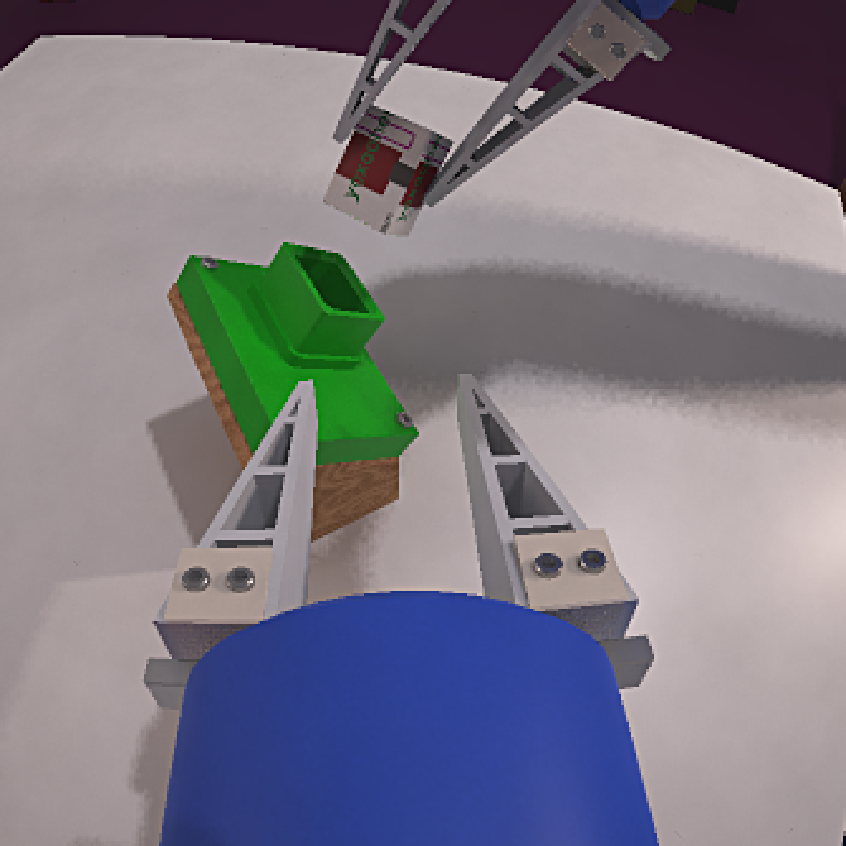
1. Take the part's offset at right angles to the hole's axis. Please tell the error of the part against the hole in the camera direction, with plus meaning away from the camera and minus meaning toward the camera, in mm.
+3.6 mm
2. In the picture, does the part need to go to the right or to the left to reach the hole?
It needs to go to the right.
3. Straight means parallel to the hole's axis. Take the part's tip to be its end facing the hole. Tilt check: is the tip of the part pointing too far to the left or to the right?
right
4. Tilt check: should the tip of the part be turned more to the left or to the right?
left
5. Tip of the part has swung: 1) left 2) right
2
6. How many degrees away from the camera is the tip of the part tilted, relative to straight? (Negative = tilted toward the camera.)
-10°
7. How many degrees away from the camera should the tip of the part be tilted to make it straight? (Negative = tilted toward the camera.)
10°
